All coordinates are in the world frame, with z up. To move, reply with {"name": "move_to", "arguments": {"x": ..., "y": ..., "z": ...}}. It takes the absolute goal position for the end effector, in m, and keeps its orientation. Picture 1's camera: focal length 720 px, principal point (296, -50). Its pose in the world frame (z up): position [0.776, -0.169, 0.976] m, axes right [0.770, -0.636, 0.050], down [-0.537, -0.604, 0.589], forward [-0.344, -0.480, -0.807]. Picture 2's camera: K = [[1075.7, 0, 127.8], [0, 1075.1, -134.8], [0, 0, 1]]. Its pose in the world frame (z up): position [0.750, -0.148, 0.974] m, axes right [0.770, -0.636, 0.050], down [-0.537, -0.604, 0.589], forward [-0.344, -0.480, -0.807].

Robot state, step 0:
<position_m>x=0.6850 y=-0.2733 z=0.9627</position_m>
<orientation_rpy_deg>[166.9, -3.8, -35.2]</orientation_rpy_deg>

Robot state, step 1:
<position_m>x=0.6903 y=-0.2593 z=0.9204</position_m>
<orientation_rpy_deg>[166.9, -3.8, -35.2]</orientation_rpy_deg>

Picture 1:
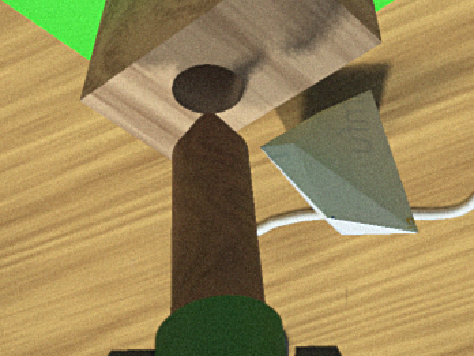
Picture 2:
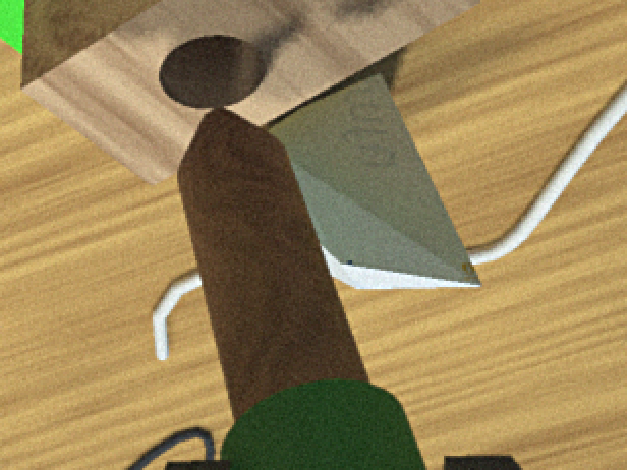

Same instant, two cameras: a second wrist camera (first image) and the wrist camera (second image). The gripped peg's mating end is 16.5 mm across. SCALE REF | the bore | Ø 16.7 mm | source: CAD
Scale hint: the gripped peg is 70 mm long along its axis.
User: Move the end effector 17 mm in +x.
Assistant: {"name": "move_to", "arguments": {"x": 0.7073, "y": -0.2593, "z": 0.9204}}
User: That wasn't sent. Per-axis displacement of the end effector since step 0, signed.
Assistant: x=0.0053 y=0.0140 z=-0.0423
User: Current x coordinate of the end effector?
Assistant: 0.6903 m
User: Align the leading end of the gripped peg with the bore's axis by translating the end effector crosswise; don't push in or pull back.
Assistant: {"name": "move_to", "arguments": {"x": 0.6921, "y": -0.2566, "z": 0.9204}}
